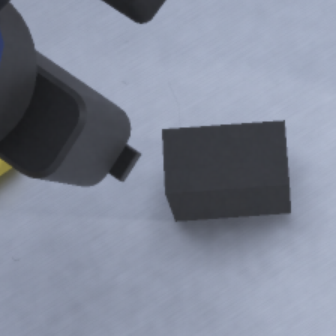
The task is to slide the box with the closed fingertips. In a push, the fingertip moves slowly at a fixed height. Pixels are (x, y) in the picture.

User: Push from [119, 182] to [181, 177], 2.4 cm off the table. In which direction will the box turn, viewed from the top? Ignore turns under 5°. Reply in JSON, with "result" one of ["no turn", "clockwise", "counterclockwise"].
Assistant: {"result": "no turn"}

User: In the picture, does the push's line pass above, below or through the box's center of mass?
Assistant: Through it

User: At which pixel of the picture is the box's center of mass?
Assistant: [228, 172]
